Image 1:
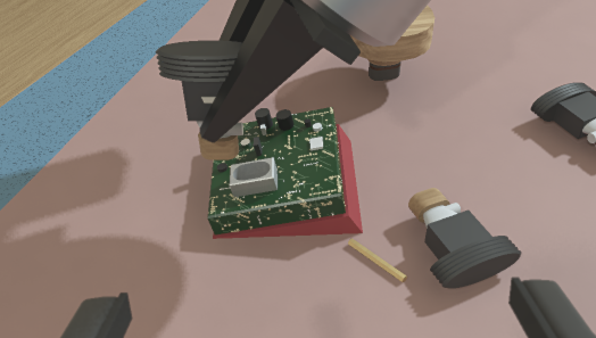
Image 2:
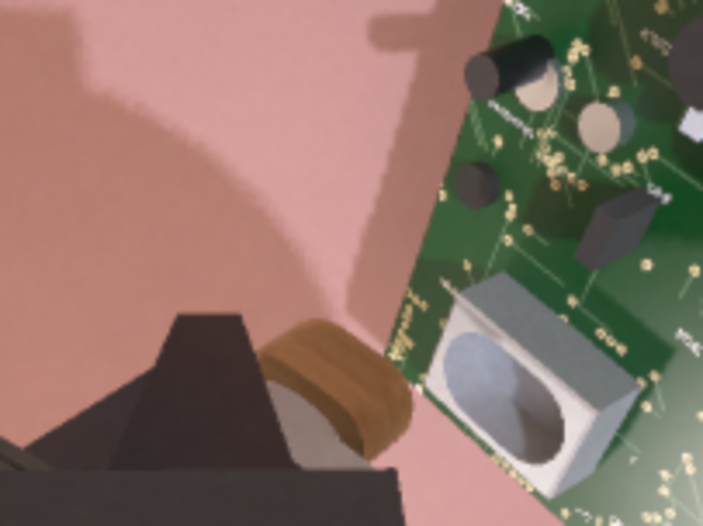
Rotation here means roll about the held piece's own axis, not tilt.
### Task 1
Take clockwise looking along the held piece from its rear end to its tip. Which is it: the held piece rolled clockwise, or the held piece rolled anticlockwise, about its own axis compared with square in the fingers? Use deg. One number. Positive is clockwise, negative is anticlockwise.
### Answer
15
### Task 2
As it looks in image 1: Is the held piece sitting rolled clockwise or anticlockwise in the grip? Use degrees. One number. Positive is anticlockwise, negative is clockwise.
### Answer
-15
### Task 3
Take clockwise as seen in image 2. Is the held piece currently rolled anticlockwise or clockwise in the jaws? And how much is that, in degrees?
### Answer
Clockwise, 15°
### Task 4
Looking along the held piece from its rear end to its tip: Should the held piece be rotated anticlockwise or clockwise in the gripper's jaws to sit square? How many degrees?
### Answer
Anticlockwise, 15°
